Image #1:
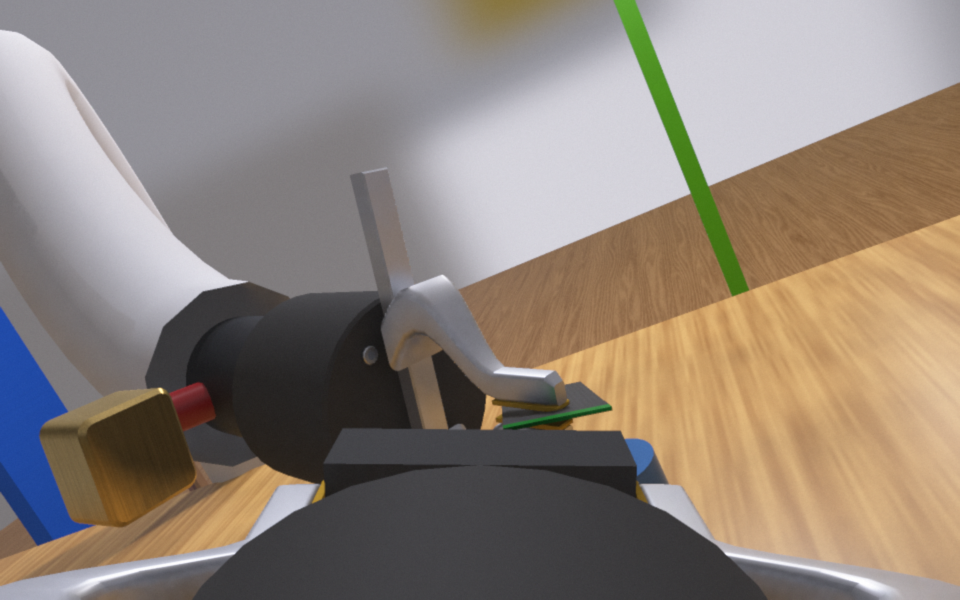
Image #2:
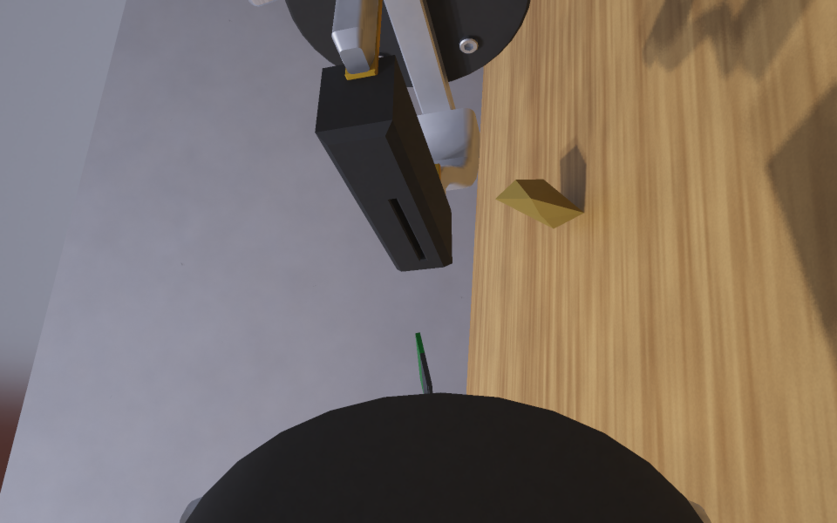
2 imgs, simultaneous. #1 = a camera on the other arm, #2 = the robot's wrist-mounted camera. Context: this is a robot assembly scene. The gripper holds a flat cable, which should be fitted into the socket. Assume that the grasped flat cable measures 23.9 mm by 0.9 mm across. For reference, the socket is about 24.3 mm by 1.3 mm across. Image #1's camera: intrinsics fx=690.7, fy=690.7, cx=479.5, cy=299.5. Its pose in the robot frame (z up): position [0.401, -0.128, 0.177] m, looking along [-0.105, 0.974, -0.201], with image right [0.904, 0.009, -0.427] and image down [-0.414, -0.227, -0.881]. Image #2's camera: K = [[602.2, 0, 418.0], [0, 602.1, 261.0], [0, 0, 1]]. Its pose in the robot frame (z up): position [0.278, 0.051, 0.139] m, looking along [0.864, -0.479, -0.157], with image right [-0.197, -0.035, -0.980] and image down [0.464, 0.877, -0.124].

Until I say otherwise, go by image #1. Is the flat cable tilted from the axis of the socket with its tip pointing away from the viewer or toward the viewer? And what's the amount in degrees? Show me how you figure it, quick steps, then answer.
Tip at [557, 419]
10 mm back along its center line: [553, 412]
If it were straight, that would be at [553, 403]
The difference has a component of 9.1 px away from the viewer
At about 4.13 px/mm, that's 9.1 / 4.13 = 2.2 mm
Its rear end leans asin(2.2 / 10) = 13° that way, so its tip points toward the viewer
Answer: 13 degrees toward
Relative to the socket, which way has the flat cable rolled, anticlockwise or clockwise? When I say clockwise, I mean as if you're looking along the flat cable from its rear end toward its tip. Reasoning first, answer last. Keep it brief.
Across its tip, its midline runs from [503, 430] to [611, 408]
Matched to the socket, that would run from [502, 418] to [612, 419]
So it's rolled about 12° clockwise
Answer: clockwise
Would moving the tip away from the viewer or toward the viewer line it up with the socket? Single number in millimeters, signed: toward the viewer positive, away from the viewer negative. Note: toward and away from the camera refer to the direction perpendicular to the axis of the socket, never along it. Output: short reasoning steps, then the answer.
Image #1: tip at [557, 419], socket at [518, 466]
Image #2: tip at [420, 357], socket at [409, 232]
Let g be the gap along the axis, d the offset away from image #1's camera, and s the offset to the right in image #1
s ≈ 9.1 mm
In image #1 it looks 9.2 mm out along the axis: 0.43 g - 0.9 d + 0.07 s = 9.2
In image #2 it looks 24.6 mm out along the axis: 0.86 g - 0.05 d + 0.51 s = 24.6
Solving: g = 23.3 mm, d = 1.6 mm
Answer: 1.6
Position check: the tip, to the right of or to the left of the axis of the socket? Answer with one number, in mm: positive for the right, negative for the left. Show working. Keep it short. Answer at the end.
Tip at [557, 419], socket at [518, 466]
Gap along the axis ≈ 23.4 mm
Pushed straight in, it lands at [569, 467]
Its miss has a component of 50.3 px to the right
Scale that way ≈ 5.51 px/mm
Offset = 50.3 / 5.51 = 9.1 mm
Answer: 9.1
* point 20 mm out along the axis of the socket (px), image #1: [515, 424]
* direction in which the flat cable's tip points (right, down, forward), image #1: [-0.02, -0.02, -1.00]
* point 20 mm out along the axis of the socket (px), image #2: [407, 324]
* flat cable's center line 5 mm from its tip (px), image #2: [425, 381]
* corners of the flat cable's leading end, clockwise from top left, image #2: [415, 333], [420, 332], [424, 377], [419, 378]
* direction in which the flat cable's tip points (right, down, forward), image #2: [-0.21, -0.84, 0.51]
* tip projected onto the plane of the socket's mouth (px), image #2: [420, 254]
